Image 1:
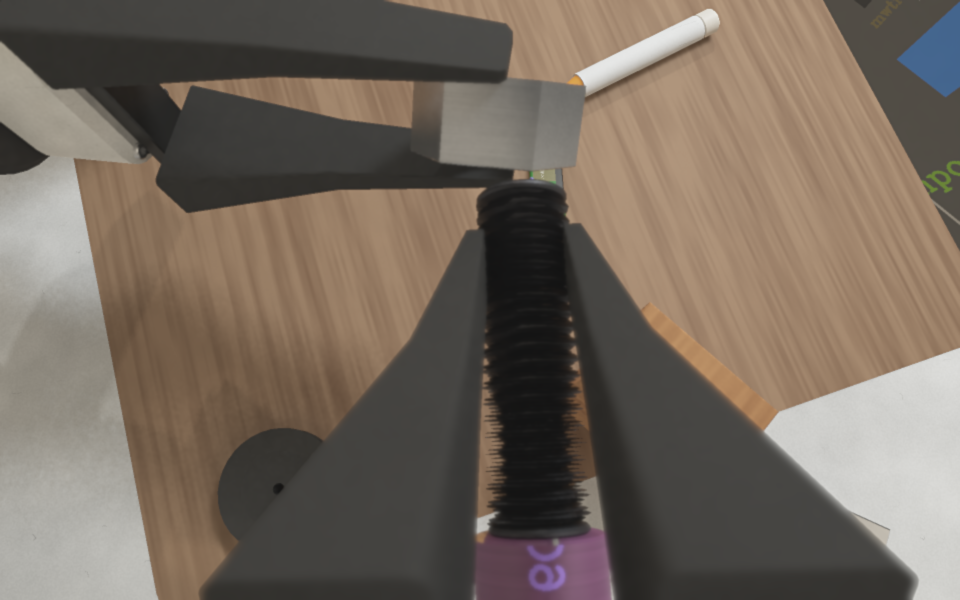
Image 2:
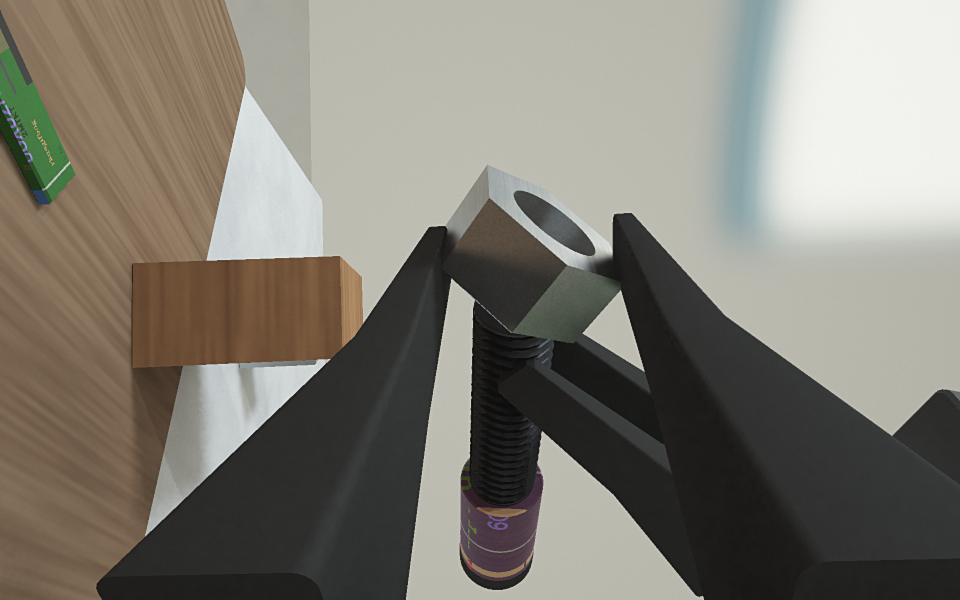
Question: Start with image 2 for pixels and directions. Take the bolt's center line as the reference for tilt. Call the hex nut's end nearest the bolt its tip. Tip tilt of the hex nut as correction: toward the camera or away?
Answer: As correction, the tip should be tilted 12.3° away from the camera.
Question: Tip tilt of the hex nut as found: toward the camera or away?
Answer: As found, the tip is tilted 12.3° toward the camera.
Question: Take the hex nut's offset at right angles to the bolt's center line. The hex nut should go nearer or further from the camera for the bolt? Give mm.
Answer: Further, 7 mm.
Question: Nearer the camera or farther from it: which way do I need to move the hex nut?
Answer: Farther from it.
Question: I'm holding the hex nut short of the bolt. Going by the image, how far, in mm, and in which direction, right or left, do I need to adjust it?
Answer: 3 mm, right
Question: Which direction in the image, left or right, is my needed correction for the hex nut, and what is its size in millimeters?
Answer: Right, 3 mm
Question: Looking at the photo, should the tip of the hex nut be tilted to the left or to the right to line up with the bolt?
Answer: To the right.
